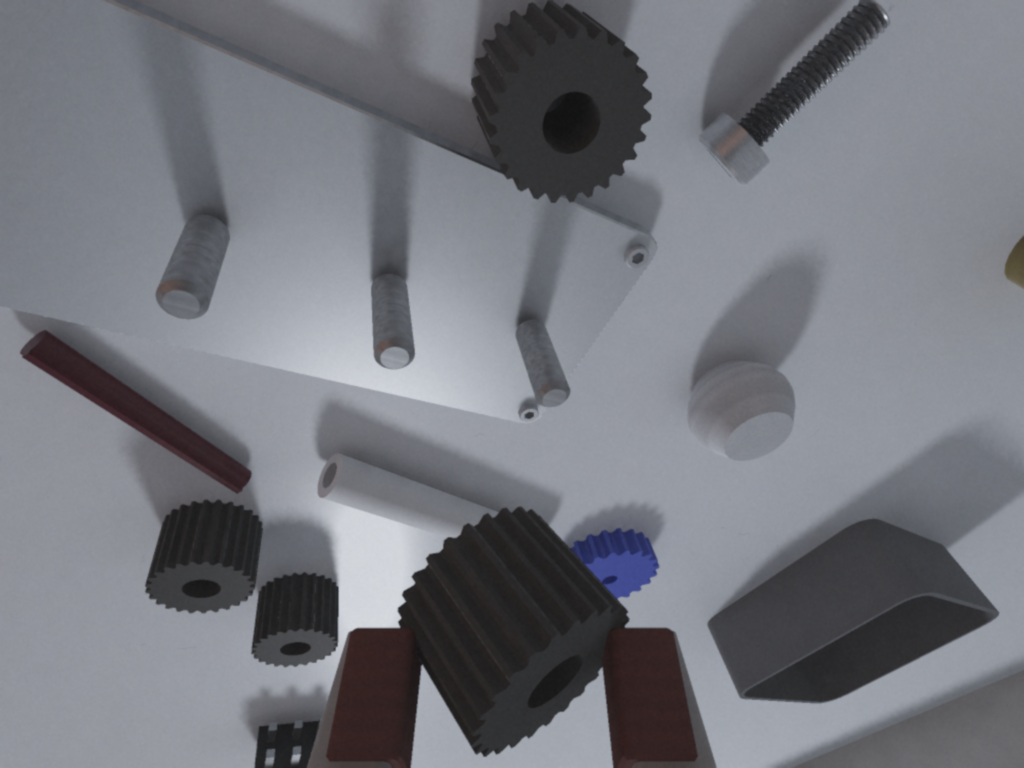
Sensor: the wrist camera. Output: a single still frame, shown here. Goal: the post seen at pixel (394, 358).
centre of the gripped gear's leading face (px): (475, 574)
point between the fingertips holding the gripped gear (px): (512, 642)
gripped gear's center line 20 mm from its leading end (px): (548, 671)
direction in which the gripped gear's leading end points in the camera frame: [-0.58, -0.52, 0.63]
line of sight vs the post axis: 40°
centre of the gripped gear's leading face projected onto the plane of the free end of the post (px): (448, 407)

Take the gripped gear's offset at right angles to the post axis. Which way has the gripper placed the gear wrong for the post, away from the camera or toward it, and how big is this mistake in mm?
Away from the camera, 16 mm.

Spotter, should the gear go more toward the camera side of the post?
Yes

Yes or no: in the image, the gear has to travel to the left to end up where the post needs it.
Yes

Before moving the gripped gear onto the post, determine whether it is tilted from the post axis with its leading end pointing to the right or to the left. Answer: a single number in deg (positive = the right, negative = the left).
-24

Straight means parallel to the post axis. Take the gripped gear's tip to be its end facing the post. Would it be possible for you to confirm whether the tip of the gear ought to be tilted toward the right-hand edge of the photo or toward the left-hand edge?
It ought to be tilted toward the right-hand edge.

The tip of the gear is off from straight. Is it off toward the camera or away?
away

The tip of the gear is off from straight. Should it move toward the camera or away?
toward
